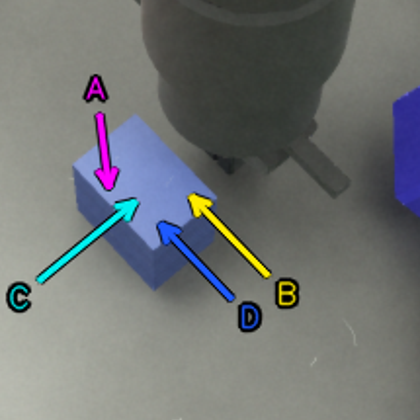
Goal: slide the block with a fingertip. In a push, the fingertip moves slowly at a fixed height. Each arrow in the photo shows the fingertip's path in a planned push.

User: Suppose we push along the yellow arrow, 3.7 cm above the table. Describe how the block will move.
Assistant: It slides, and turns counterclockwise by about 5° (seen from above).
